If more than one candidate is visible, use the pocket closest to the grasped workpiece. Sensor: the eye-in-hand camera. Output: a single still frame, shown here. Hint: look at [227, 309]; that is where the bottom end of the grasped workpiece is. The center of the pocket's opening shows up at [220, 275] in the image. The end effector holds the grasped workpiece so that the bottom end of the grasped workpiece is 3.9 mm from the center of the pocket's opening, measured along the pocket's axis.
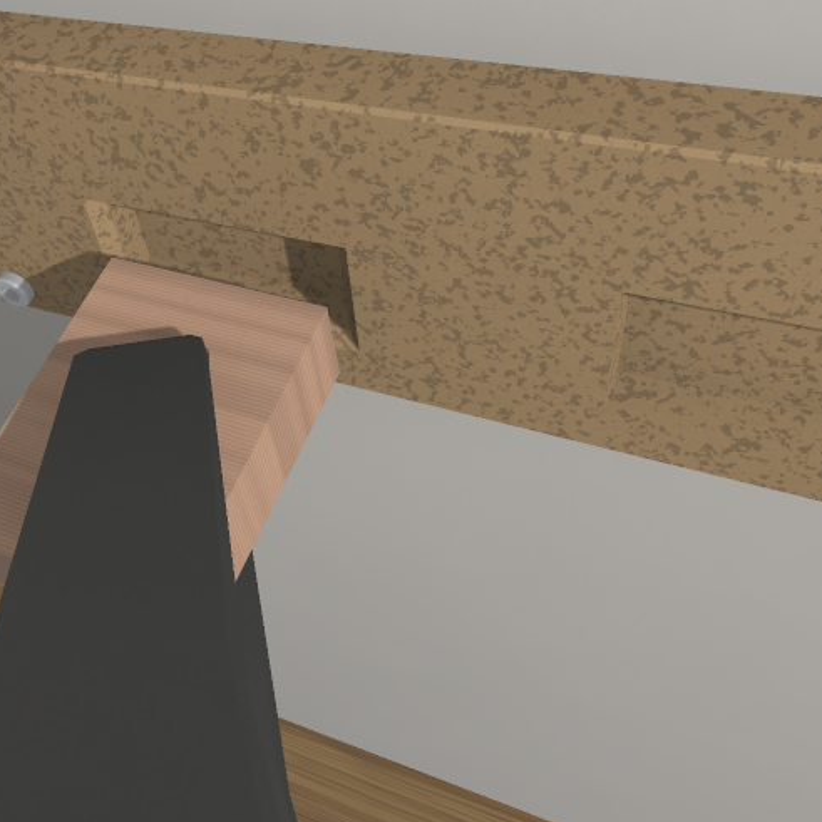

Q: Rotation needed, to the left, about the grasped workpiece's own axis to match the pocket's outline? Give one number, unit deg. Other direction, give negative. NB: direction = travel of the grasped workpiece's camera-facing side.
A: 0
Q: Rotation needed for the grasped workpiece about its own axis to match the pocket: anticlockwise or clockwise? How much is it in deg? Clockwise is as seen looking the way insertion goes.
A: 0°
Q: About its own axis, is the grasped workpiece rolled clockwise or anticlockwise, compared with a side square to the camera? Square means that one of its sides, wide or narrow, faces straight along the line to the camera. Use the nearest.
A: Anticlockwise
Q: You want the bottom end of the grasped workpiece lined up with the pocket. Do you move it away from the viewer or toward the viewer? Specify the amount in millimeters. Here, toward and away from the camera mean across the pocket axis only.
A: 0.5 mm toward
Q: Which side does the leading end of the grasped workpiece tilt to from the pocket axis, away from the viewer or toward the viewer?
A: Toward
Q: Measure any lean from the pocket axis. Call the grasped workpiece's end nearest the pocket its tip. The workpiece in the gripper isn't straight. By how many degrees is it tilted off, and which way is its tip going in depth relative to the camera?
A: 2°, tip toward the camera
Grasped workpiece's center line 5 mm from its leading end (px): [210, 338]
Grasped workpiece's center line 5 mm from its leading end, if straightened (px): [211, 337]
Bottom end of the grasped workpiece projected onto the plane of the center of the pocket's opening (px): [239, 288]
